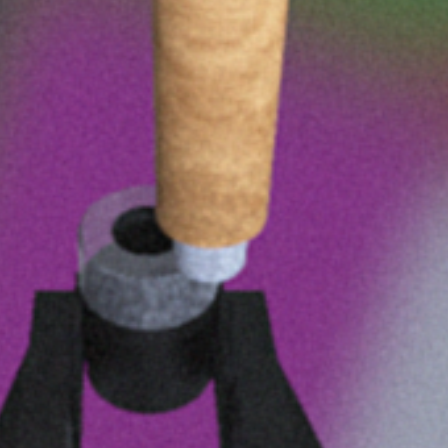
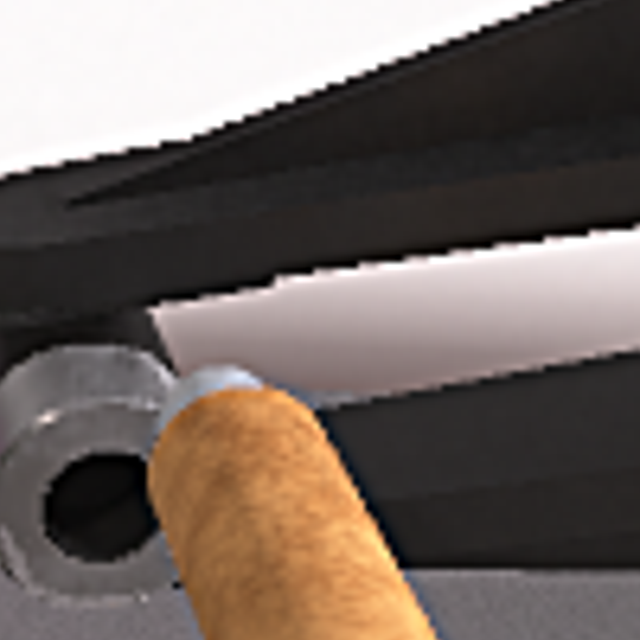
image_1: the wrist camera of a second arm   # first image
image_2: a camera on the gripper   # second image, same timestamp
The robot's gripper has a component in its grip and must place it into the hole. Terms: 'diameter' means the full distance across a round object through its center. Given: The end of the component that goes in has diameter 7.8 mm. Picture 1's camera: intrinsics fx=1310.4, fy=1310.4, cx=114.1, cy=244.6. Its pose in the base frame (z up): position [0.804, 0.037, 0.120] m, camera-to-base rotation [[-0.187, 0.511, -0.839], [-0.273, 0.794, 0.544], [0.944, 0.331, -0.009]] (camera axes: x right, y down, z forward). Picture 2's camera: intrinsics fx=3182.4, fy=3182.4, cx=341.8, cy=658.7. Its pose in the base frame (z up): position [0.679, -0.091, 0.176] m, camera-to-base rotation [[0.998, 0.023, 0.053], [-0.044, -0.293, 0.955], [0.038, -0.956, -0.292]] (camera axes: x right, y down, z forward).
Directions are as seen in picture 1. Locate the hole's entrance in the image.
(148, 230)
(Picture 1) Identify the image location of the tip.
(209, 258)
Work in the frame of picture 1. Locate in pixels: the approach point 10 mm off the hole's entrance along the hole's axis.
(147, 164)
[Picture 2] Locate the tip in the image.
(214, 417)
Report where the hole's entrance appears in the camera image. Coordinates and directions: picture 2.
(104, 507)
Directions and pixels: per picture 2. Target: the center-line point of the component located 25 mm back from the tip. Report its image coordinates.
(303, 611)
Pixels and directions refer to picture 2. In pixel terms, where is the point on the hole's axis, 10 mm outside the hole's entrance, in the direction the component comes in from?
(133, 582)
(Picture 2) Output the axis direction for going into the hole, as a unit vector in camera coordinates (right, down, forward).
[-0.25, -0.53, 0.81]
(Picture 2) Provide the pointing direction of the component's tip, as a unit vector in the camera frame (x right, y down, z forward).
[-0.25, -0.53, 0.81]
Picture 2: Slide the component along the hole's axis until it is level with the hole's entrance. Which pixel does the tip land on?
(204, 395)
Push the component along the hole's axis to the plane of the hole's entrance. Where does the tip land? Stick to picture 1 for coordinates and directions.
(208, 278)
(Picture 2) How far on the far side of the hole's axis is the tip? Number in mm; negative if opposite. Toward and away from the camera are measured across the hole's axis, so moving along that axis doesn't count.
-5.1
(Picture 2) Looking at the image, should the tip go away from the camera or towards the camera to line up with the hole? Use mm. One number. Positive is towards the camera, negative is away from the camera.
-5.1
